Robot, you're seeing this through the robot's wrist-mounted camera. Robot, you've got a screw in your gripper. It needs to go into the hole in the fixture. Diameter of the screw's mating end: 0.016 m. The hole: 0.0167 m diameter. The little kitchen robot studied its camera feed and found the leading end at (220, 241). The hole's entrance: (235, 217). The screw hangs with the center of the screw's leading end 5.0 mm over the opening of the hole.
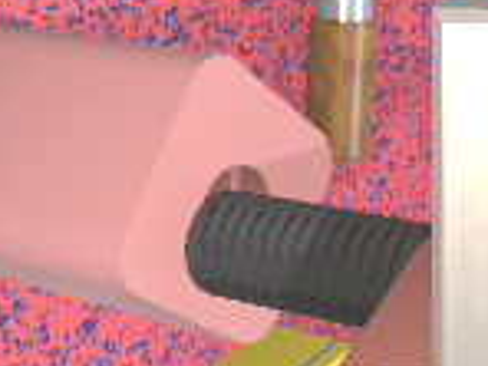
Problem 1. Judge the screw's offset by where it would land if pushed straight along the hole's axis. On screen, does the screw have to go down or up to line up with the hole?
Up
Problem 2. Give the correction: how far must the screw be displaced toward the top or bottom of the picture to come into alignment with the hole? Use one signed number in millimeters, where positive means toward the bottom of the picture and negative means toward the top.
-4.0 mm
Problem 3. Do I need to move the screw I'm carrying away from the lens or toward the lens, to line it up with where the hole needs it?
I need to move it away from the lens.
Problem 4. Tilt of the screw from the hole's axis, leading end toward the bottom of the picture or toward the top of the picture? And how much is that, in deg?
down, 1 degree
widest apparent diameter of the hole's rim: 108 px
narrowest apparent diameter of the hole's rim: 69 px
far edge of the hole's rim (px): (268, 225)
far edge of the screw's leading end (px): (251, 248)
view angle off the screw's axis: 50 degrees
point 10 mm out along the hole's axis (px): (288, 228)
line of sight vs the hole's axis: 51 degrees
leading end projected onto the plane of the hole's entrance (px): (193, 235)
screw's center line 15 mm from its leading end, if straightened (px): (304, 260)
